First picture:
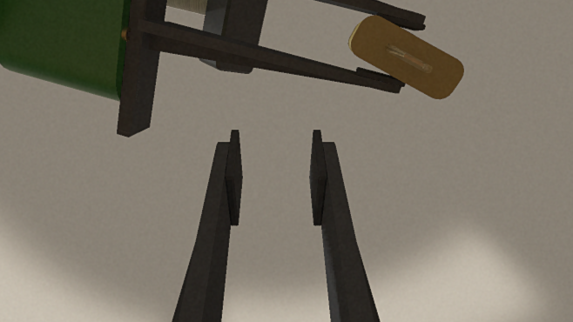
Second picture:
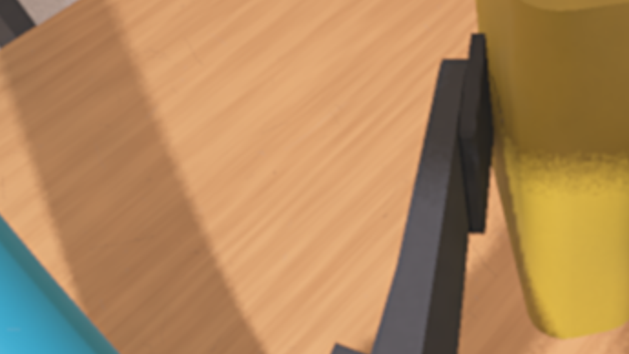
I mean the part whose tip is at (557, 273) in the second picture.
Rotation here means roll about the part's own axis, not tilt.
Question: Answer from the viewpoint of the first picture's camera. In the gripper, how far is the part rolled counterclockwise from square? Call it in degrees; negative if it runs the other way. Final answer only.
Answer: -14
